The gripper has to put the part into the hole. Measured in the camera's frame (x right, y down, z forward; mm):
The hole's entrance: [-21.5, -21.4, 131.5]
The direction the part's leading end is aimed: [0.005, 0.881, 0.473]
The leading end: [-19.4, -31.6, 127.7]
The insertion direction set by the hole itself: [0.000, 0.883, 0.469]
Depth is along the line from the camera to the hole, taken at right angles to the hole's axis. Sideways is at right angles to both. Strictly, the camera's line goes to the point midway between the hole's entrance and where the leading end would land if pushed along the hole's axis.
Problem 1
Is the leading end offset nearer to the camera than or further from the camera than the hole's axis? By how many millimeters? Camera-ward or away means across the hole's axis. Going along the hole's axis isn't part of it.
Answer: 1.1 mm further
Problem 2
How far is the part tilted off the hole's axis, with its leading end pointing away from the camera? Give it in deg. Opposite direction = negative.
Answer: 0.1
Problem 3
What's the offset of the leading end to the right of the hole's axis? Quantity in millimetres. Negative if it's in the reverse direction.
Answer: 2.3
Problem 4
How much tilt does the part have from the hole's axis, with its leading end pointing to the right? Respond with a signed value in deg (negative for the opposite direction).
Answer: 0.3
